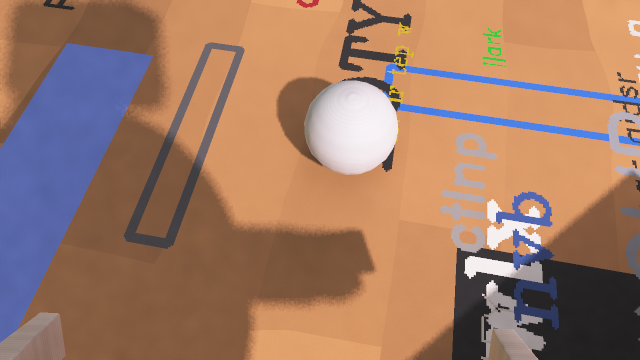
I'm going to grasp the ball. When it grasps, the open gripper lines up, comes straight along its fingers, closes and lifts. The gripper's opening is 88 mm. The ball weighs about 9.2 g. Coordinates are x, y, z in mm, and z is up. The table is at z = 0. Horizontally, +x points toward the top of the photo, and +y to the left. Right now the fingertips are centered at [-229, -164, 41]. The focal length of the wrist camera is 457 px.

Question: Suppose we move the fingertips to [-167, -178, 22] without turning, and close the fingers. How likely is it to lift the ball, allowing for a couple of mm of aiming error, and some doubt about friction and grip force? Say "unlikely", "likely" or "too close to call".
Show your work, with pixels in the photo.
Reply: Open fingertips: [194, 141] and [480, 149]
Their height above the table: 22 mm
Way in: clear.
The fingers overlap it by 3 mm from their tips.
They meet a corner or a slope.
That's too steep for friction to hold.
Answer: unlikely

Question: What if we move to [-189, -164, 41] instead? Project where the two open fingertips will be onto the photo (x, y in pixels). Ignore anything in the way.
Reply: [106, 169] and [460, 179]

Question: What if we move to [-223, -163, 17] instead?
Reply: [112, 328] and [452, 340]
